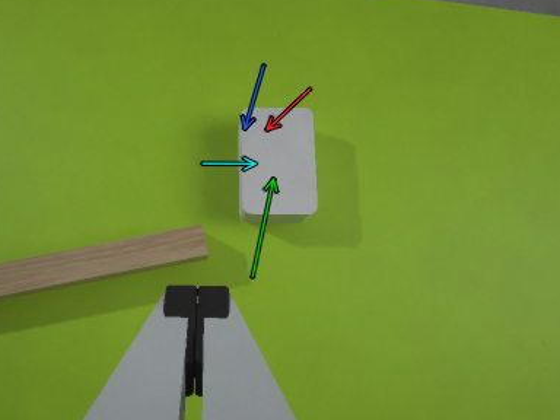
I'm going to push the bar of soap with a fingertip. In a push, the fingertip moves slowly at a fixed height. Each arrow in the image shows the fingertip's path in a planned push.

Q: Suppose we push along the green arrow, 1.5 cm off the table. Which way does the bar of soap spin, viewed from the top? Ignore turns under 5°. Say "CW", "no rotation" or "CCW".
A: no rotation

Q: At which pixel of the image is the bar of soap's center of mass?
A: (275, 166)

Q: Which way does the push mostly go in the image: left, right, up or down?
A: up

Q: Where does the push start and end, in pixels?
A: From (252, 276) to (273, 179)
